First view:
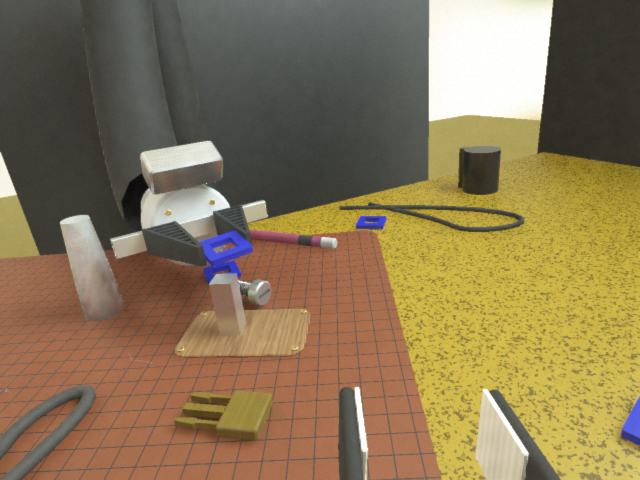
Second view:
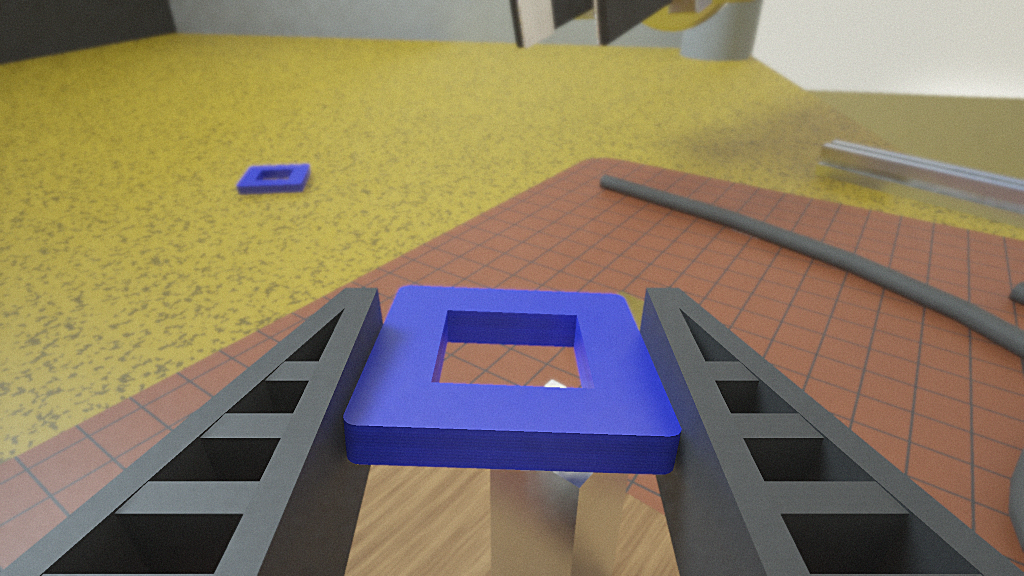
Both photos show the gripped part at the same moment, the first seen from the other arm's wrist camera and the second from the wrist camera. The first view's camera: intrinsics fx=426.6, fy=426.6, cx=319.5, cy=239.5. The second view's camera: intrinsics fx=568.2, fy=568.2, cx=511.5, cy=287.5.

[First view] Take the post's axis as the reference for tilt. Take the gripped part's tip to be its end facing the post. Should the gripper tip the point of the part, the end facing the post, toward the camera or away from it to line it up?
Toward the camera

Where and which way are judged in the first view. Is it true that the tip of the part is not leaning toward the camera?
Yes

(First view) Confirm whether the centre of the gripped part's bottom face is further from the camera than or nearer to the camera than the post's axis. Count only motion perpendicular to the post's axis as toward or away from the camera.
further

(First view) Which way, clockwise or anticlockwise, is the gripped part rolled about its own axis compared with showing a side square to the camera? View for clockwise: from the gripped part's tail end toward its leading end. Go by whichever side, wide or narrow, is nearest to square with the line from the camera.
anticlockwise
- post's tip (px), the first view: [223, 278]
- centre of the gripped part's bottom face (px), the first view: [224, 250]
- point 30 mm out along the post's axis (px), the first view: [214, 235]
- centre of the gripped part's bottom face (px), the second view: [510, 379]
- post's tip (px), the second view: [564, 427]
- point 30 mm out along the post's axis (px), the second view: [580, 220]
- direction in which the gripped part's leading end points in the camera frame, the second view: [-0.05, 0.91, 0.40]
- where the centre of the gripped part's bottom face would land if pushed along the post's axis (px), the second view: [509, 476]
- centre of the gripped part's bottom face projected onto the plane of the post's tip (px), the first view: [228, 270]

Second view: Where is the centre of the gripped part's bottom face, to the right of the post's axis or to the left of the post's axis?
left
